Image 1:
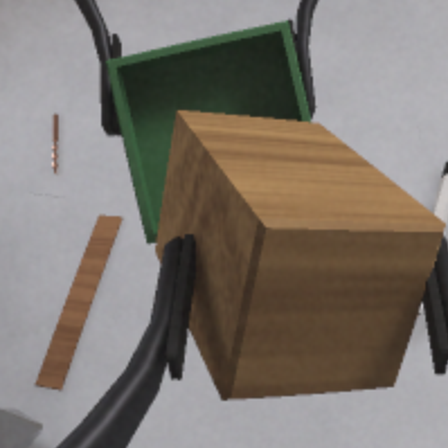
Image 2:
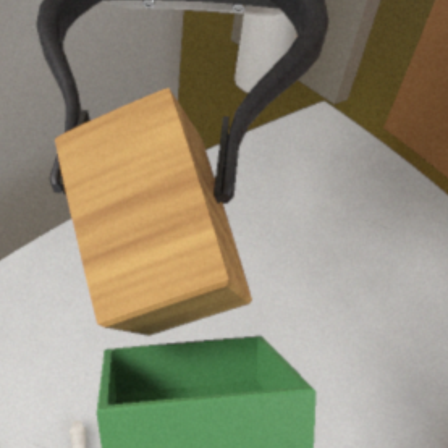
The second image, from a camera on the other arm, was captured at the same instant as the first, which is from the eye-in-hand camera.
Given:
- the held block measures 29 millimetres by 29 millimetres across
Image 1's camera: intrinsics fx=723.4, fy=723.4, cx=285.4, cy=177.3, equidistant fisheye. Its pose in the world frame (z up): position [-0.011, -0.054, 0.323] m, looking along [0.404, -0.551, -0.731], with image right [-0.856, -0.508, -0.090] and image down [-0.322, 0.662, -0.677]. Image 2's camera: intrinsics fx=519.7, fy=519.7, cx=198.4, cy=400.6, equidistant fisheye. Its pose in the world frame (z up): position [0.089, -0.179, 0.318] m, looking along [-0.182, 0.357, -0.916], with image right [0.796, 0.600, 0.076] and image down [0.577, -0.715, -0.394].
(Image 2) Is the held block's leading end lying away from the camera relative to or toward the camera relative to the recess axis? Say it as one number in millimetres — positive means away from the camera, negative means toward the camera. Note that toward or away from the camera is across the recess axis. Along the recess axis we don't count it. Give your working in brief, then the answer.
Tip at (182,314), recess at (194,365)
Gap along the axis ≈ 8.6 mm
Pushed straight in, it lands at (184,350)
Its miss has a component of 15.3 px away from the camera
Scale that way ≈ 1.34 px/mm
Offset = 15.3 / 1.34 = 11.4 mm
=> 11.4

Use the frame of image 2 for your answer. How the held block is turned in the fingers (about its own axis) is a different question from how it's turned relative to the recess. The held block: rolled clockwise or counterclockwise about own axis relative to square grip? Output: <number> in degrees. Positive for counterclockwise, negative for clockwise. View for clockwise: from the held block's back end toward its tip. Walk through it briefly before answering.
Across its tip, its midline runs from (128,332) to (239,296)
Square in the fingers, that would run from (124,330) to (240,298)
So it's rolled about 14° clockwise
=> -14

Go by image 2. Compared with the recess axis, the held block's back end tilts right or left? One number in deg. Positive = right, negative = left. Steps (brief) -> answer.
Tip at (182,314)
30 mm back along its center line: (150,197)
If it were straight, that would be at (174,181)
The difference has a component of 27.2 px left
At about 4.41 px/mm, that's 27.2 / 4.41 = 6.2 mm
Its back end leans asin(6.2 / 30) = 12° that way, so its tip points right
=> -12

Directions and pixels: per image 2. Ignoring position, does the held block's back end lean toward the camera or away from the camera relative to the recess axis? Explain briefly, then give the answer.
If it were straight, the held block would be seen about 78° from end-on
It's seen about 101° from end-on
Its back end leans 101 - 78 = 23° away from the camera, so its tip points toward the camera
=> Away

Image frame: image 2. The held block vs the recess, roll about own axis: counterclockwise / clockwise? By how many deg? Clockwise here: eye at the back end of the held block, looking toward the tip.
20° clockwise

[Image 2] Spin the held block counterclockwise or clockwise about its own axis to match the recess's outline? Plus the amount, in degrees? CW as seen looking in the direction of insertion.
20° counterclockwise

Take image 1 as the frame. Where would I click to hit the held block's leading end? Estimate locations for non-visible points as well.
(235,185)

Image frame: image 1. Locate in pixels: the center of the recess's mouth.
(217,130)

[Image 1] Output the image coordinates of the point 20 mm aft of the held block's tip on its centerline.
(269,229)

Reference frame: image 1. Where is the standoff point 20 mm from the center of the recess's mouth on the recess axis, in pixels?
(219,125)

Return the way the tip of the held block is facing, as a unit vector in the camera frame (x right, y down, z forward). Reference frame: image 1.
[-0.35, -0.37, 0.86]

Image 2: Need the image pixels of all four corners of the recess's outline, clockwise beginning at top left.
(111,350), (256,337), (303,386), (107,405)

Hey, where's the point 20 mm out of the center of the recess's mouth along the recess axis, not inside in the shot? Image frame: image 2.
(189,270)

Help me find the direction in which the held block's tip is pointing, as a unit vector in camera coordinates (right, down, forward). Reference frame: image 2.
[0.26, 0.96, -0.02]

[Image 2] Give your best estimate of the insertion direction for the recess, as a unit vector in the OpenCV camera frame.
[0.05, 0.93, 0.37]

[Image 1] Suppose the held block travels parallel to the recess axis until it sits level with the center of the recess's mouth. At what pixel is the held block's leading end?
(233,184)
